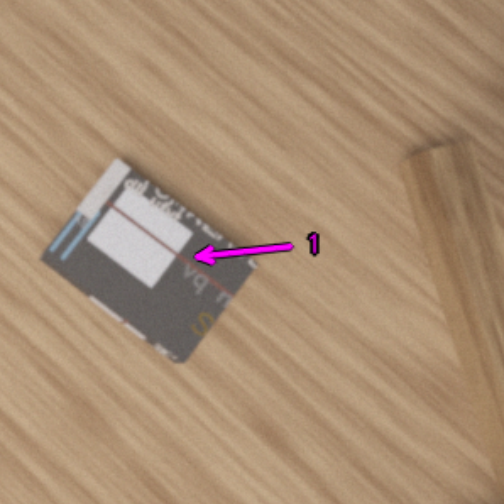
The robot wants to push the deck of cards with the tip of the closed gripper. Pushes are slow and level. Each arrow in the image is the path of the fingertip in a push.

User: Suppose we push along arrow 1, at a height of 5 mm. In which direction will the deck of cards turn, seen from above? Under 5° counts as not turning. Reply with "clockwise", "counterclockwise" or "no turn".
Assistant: clockwise
